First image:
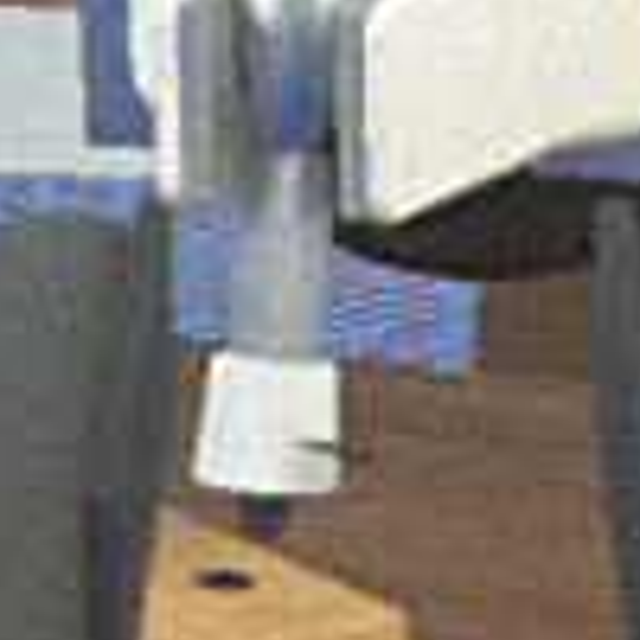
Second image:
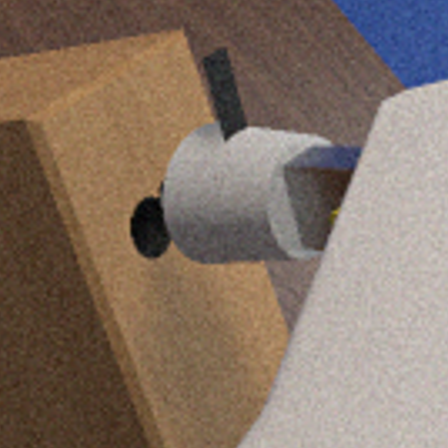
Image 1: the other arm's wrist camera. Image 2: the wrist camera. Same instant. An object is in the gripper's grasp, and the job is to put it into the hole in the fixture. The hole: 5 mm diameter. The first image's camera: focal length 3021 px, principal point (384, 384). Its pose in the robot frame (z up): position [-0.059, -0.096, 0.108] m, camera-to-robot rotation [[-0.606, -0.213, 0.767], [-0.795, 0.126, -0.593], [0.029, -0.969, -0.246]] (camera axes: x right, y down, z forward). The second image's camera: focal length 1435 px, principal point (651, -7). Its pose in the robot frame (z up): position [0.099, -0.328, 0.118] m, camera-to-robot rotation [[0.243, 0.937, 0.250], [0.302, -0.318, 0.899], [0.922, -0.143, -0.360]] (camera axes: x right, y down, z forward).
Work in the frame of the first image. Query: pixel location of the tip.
(260, 541)
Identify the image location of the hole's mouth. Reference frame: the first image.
(225, 580)
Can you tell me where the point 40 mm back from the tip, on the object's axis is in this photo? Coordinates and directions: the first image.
(295, 56)
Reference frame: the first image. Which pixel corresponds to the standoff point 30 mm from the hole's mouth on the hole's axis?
(231, 229)
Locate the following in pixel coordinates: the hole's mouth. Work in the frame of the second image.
(152, 227)
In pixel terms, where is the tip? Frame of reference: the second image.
(170, 191)
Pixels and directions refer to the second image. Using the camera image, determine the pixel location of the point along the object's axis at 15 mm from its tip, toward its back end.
(308, 196)
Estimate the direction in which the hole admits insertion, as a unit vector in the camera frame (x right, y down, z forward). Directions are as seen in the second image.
[-0.92, 0.14, 0.36]
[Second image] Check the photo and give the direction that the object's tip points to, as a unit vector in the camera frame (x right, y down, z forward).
[-0.90, 0.03, 0.44]
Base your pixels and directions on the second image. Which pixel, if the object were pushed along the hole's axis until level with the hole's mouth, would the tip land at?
(131, 195)
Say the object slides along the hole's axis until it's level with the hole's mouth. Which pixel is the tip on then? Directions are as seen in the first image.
(259, 590)
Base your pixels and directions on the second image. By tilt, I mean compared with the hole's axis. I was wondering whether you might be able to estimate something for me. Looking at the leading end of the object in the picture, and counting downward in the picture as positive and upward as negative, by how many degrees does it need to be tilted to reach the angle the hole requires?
+7°
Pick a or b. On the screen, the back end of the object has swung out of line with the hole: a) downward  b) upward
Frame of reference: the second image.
a
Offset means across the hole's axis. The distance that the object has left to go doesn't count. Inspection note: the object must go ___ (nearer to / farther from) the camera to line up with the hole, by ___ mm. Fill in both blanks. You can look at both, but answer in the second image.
Farther from, 2 mm
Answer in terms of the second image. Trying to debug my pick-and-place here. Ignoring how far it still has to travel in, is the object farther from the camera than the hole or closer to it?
Closer
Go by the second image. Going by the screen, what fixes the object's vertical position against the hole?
Bring it lower
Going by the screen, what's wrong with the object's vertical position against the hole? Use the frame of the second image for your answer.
It's high
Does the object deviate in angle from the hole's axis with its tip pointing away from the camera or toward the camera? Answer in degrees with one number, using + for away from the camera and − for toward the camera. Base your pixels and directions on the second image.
+5
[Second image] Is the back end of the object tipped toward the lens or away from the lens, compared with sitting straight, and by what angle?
Toward the lens, 5°
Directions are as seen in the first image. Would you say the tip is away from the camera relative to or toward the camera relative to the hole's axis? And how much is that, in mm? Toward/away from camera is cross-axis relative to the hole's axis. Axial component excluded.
toward, 2 mm
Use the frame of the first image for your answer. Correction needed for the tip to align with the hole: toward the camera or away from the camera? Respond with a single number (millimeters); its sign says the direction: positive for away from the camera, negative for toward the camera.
+2
